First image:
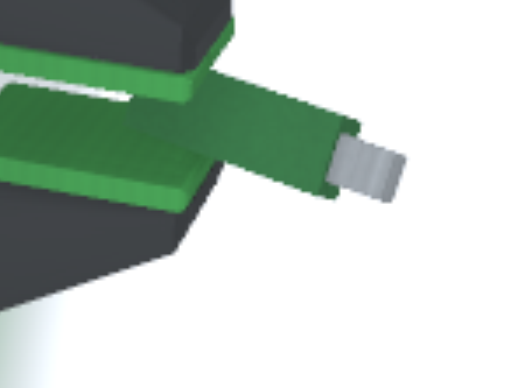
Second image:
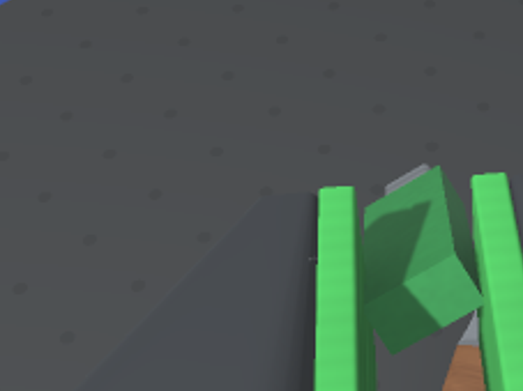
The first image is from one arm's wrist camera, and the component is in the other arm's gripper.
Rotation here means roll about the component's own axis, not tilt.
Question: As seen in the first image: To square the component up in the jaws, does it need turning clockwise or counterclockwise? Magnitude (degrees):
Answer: counterclockwise, 26.2°
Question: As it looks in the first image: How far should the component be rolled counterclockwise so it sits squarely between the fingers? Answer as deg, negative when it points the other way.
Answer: 26.2
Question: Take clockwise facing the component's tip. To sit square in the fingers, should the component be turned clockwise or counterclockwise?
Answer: counterclockwise
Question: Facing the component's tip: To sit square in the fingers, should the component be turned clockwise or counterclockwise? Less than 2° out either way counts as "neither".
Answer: counterclockwise
